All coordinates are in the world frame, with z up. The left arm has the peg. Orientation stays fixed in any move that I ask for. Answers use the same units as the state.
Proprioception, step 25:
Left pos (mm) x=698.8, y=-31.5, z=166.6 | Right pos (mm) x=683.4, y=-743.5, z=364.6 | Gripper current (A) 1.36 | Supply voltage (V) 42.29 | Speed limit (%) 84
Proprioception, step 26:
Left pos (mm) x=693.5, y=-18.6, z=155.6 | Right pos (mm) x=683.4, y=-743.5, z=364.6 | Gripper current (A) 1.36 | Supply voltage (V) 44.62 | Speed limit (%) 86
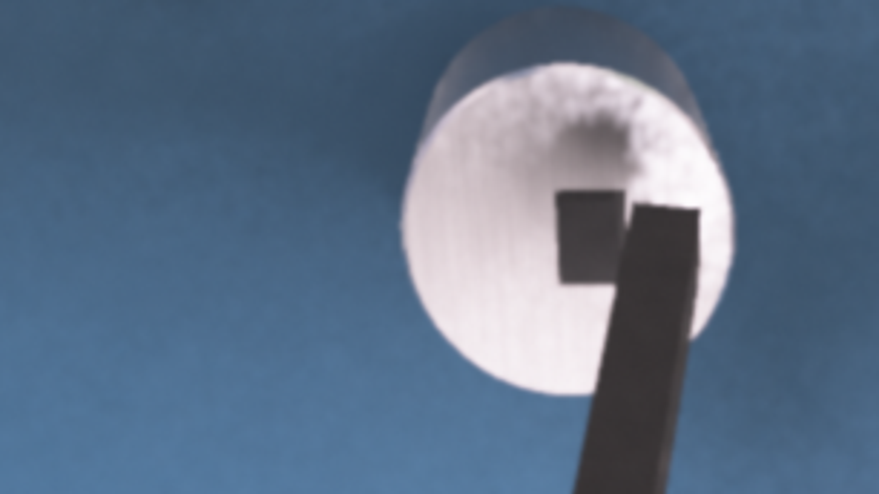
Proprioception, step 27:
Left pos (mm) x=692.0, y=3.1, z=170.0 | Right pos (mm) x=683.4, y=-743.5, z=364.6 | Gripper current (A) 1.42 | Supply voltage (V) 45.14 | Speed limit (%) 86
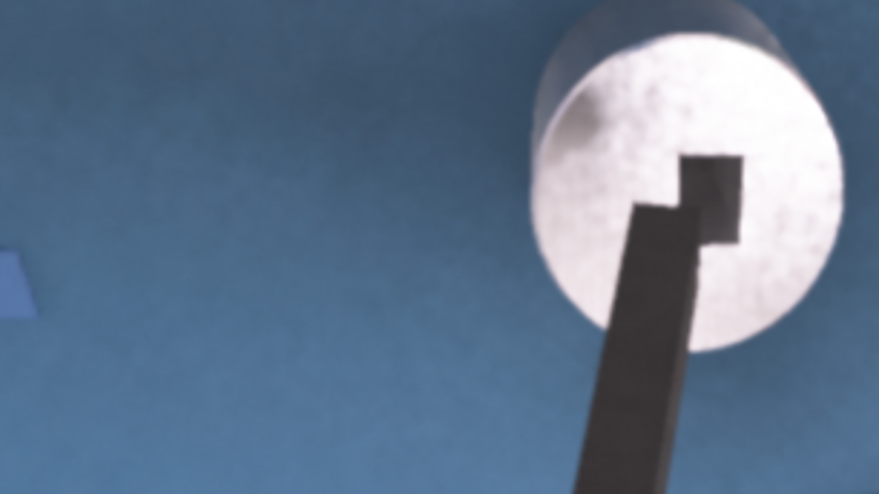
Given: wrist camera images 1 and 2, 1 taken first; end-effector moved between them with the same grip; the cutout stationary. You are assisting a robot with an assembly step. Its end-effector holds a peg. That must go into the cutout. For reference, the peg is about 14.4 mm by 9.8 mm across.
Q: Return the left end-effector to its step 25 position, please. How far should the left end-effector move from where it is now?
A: x=6.8, y=-34.6, z=-3.4
